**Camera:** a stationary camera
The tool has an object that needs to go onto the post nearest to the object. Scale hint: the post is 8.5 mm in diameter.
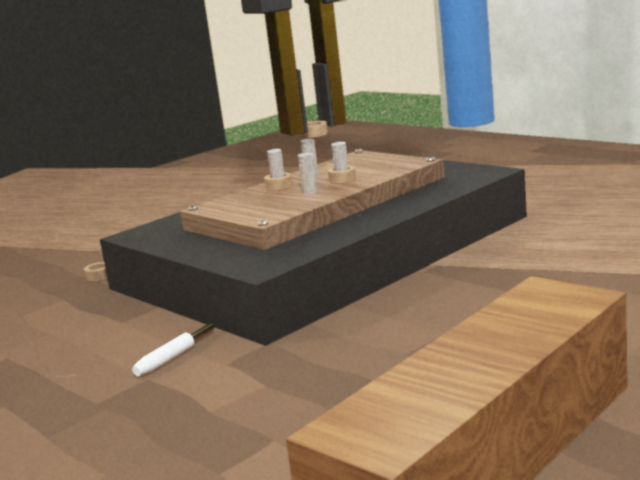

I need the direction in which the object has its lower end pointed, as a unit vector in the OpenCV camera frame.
[0.12, 0.94, 0.31]
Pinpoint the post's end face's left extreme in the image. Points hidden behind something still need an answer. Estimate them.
(300,141)
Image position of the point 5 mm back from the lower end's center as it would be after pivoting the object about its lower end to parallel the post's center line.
(313,127)
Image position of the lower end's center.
(314,134)
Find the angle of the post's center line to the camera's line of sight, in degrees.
78.1 deg
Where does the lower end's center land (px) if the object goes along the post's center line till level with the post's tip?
(315,139)
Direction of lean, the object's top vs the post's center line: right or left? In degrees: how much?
0.0 deg
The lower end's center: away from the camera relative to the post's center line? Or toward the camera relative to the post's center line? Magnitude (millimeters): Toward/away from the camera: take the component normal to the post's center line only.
Can't tell exactly from this view: somewhere between 3.0 mm toward and 10.0 mm away. I'd look again from closer, or from another side.
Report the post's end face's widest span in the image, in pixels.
13 px
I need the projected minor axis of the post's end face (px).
3 px
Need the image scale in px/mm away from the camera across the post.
0.3
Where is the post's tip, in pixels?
(307,140)
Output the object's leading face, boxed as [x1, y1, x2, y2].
[301, 131, 327, 138]
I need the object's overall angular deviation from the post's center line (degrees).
0.0 deg
